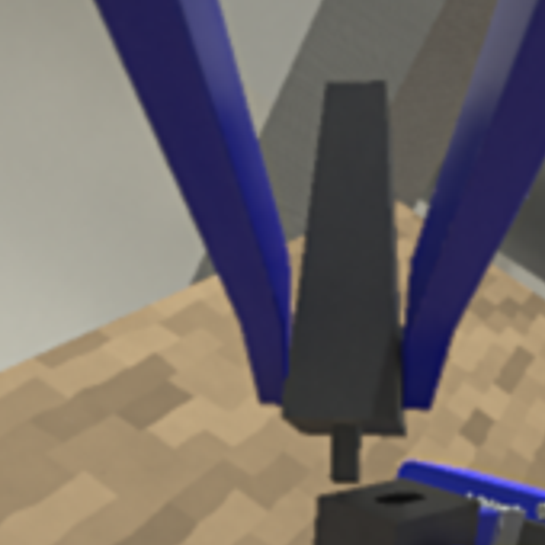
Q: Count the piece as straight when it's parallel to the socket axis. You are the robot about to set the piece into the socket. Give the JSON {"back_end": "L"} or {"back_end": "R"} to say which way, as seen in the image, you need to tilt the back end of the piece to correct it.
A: {"back_end": "R"}

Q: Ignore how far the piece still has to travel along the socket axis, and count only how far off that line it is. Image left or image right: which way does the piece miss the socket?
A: Image left

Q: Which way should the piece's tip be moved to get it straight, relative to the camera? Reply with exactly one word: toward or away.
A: away

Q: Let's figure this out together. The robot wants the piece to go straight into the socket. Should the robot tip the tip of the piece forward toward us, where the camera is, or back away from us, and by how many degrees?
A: Back away from us, 19 degrees.
